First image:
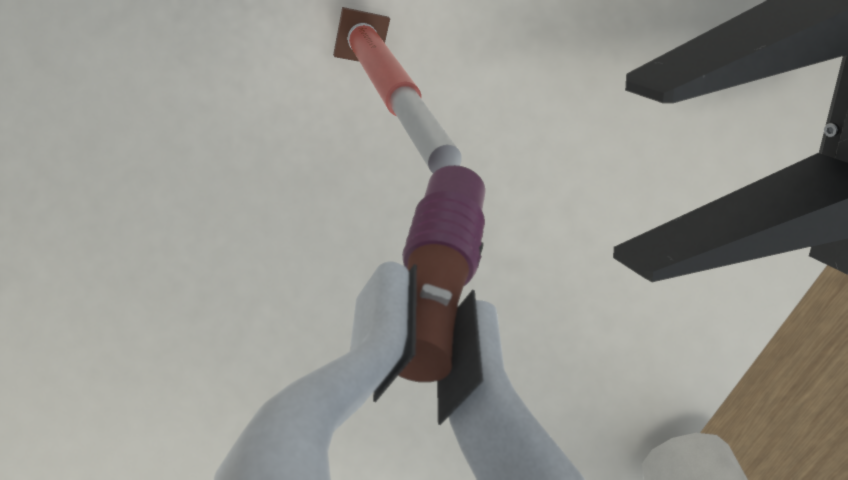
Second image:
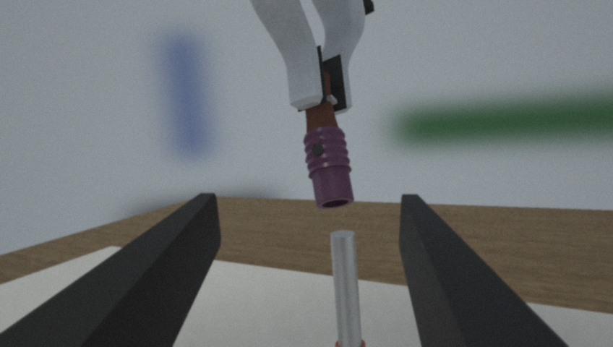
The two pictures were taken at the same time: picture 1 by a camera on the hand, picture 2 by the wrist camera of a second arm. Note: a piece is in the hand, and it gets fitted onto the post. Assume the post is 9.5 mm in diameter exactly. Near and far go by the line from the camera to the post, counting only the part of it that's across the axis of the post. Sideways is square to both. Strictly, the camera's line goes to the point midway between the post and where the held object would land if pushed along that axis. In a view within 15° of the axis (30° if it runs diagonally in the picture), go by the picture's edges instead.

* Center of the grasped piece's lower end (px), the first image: (456, 188)
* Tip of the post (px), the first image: (444, 160)
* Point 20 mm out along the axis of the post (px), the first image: (469, 197)
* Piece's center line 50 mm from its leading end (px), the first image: (420, 341)
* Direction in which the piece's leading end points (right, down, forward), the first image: [0.18, -0.66, 0.73]
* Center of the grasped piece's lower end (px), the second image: (335, 203)
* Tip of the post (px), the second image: (342, 233)
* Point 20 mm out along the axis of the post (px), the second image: (338, 182)
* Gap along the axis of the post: 11.8 mm
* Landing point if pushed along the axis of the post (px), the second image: (337, 233)
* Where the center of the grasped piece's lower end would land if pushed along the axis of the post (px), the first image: (443, 167)

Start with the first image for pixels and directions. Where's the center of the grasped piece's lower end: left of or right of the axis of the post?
Left

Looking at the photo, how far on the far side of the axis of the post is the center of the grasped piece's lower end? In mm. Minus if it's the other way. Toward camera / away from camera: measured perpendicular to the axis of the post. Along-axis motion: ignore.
+1.5

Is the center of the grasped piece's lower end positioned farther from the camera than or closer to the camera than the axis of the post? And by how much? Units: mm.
Farther, 1.5 mm

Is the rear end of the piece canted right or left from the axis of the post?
Left

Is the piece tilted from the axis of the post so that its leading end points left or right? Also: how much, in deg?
Right, 27°

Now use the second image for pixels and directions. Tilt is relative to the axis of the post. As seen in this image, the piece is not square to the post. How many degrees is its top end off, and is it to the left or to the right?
6 degrees, to the left

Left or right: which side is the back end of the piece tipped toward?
Left

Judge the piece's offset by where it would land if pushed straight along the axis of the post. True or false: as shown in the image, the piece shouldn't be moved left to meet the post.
True

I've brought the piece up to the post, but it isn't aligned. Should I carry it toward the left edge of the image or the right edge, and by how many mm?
The right edge, 1.9 mm
